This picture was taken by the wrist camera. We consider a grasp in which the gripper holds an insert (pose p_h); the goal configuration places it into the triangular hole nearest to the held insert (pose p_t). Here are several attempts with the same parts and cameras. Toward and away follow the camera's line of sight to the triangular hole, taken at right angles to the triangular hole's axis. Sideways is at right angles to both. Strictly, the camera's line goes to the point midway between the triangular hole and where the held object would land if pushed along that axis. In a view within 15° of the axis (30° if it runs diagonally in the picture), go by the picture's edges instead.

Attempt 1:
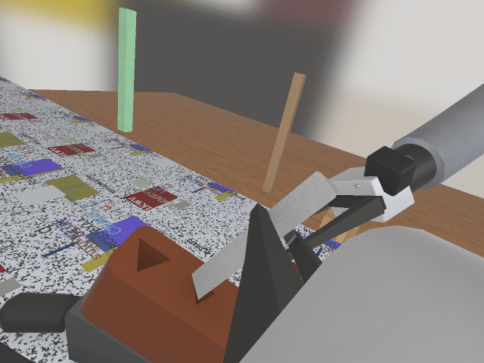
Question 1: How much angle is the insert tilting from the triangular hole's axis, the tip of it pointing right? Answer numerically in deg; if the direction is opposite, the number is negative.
-7

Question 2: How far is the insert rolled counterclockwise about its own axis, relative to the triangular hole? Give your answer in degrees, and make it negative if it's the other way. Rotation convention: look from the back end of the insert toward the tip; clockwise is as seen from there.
13

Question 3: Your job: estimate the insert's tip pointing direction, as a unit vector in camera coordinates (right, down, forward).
[-0.67, 0.63, 0.40]

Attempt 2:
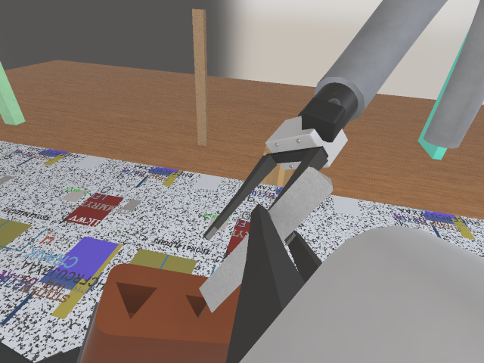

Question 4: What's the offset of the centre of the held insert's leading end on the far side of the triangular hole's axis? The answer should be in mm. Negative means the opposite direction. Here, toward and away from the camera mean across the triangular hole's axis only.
-2.1

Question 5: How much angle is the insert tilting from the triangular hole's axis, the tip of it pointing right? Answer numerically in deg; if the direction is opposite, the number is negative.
-8

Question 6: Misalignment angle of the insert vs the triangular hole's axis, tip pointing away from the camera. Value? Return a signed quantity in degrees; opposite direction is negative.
-6

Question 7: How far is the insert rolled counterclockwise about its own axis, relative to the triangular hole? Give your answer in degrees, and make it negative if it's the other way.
0

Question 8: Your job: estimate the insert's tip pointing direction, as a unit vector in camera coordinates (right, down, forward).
[-0.58, 0.73, 0.37]

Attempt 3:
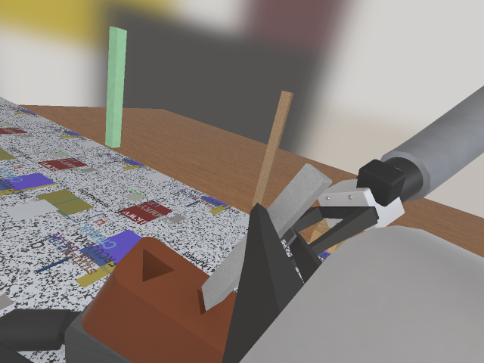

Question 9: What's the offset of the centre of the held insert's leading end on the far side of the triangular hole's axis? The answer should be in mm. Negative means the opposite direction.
-2.7

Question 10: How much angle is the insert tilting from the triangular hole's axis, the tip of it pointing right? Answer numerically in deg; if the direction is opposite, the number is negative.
1

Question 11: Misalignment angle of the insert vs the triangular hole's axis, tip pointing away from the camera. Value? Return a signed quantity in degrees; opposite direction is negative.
1

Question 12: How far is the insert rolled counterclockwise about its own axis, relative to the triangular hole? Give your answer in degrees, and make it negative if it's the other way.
0

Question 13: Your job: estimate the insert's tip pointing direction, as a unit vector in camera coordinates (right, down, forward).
[-0.57, 0.74, 0.36]

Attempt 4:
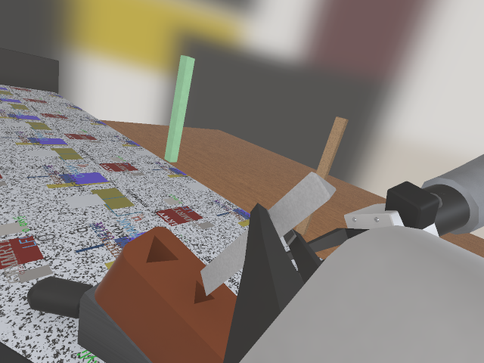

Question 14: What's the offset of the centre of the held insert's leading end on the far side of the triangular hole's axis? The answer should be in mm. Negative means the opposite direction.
0.7

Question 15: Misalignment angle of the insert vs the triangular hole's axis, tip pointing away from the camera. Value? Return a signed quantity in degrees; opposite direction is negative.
6

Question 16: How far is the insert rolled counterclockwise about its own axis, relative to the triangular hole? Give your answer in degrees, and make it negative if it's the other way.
24

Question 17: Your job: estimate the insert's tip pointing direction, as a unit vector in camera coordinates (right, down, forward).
[-0.59, 0.63, 0.50]

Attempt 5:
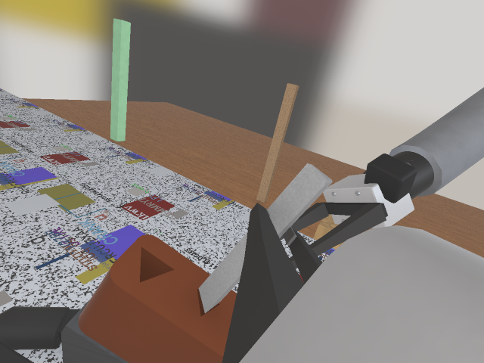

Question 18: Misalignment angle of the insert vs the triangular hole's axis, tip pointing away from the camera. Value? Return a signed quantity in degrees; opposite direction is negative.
-3

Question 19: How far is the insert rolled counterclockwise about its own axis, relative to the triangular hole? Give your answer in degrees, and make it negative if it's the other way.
4

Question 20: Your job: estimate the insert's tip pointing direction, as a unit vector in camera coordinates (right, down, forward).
[-0.59, 0.74, 0.33]
